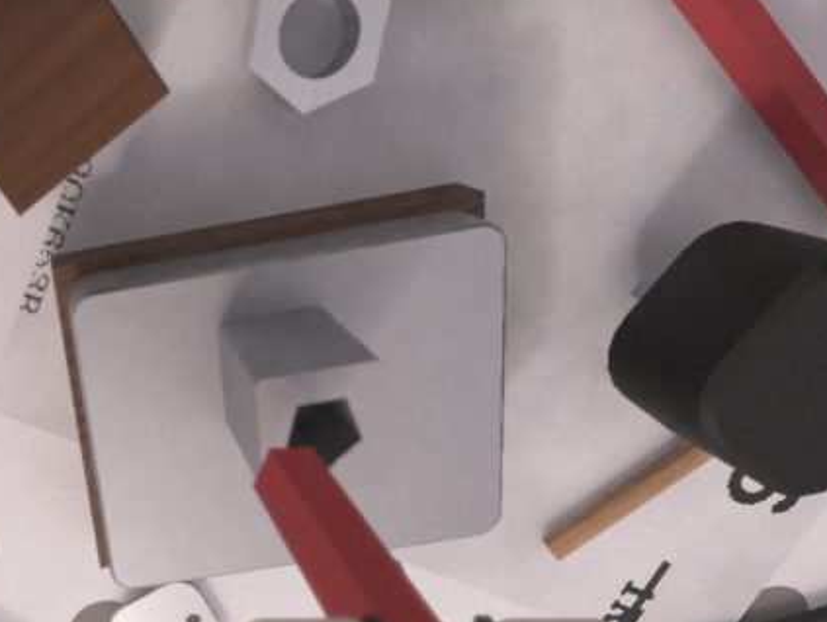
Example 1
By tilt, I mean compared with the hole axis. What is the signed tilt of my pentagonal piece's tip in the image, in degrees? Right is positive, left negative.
-3.1°
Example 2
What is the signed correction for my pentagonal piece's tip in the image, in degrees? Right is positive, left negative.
3.1°
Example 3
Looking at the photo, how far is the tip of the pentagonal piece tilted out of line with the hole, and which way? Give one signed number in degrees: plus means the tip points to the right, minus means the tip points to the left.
-3.1°
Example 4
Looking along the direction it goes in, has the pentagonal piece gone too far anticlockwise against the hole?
No
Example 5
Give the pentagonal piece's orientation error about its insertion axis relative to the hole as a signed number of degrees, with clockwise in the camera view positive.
9.9°
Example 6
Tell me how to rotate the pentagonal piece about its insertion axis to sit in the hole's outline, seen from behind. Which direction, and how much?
Counterclockwise, 9.9 degrees
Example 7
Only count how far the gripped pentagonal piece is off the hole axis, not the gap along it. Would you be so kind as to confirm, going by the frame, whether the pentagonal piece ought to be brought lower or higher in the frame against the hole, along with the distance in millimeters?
Higher, 2 mm
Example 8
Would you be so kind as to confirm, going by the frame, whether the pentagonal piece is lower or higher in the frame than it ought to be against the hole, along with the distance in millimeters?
Lower, 2 mm
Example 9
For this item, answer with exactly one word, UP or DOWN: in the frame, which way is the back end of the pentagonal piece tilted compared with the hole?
DOWN
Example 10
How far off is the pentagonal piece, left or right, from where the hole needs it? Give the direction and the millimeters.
9 mm left
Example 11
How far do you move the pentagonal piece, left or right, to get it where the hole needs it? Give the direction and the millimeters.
9 mm right
